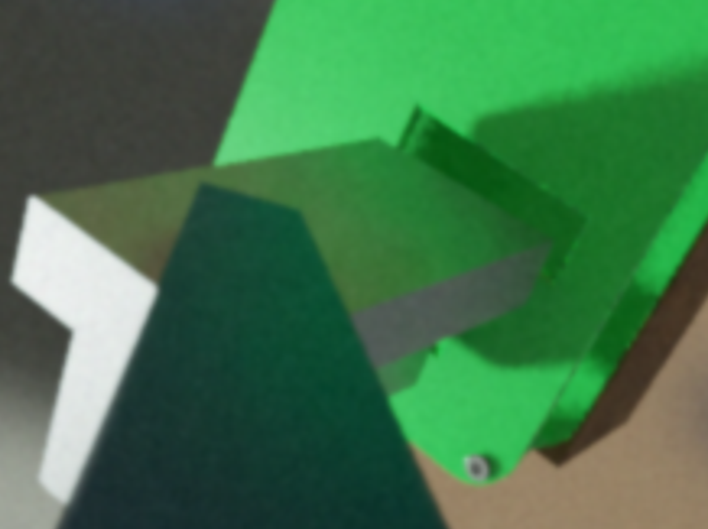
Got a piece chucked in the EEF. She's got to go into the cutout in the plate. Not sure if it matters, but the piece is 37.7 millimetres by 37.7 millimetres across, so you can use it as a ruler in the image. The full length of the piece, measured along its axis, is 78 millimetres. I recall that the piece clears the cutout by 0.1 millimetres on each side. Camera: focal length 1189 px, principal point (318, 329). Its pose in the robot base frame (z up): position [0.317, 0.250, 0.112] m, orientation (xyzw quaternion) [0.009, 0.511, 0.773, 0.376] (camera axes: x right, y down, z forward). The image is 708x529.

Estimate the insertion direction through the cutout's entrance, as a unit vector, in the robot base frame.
[0.00, 1.00, 0.00]
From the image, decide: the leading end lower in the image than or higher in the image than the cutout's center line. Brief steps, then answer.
Leading end at (425, 280), cutout at (453, 250)
Gap along the axis ≈ 8.8 mm
Pushed straight in, it lands at (450, 272)
Its miss has a component of 19.7 px down in the image
Scale that way ≈ 5.47 px/mm
Offset = 19.7 / 5.47 = 3.6 mm
So: lower
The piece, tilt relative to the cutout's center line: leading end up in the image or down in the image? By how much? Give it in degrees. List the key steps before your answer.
Leading end at (425, 280)
50 mm back along its center line: (240, 345)
If it were straight, that would be at (245, 336)
The difference has a component of 7.4 px down in the image
At about 6.89 px/mm, that's 7.4 / 6.89 = 1.1 mm
Its rear end leans asin(1.1 / 50) = 1° that way, so its leading end points up in the image
So: 1° up
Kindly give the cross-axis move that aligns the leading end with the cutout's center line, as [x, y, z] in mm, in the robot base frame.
[1.4, 0.0, -3.8]
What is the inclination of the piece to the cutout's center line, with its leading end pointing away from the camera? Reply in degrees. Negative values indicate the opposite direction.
-2
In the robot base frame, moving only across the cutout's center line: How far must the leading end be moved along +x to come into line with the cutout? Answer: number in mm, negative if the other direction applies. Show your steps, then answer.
Move down in the image ≈ -3.6 mm, along [-0.74, 0.00, 0.67]
Move farther from the camera ≈ -1.9 mm, along [0.67, 0.00, 0.74]
x: -3.6 × -0.74 + -1.9 × 0.67 = 1.4 mm
So: 1.4
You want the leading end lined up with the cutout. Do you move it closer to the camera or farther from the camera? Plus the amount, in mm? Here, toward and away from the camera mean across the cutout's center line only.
1.9 mm closer
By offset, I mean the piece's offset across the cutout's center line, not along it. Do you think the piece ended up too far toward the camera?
No
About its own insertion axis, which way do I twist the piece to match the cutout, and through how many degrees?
Clockwise, through 4 degrees.
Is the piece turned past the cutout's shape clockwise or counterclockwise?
counterclockwise
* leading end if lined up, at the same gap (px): (428, 258)
